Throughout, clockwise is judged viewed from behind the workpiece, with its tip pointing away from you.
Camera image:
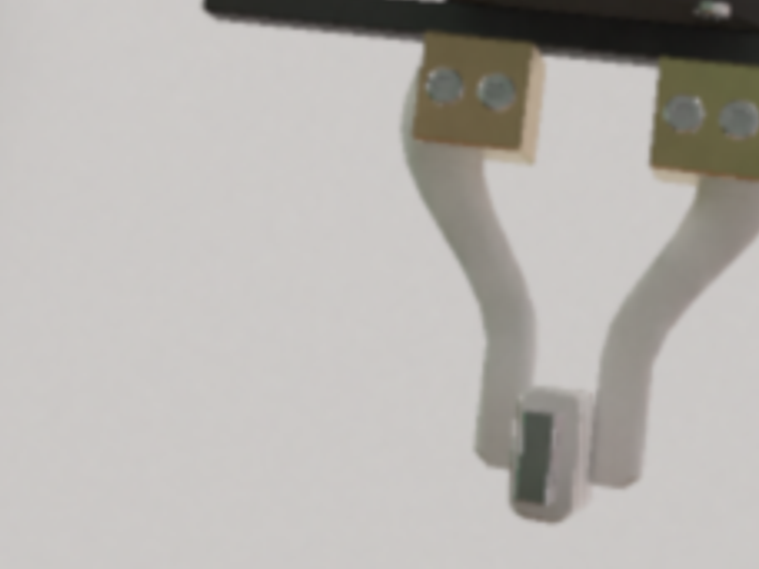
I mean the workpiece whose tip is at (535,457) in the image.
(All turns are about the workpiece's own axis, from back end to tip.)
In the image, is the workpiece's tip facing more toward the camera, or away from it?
Toward
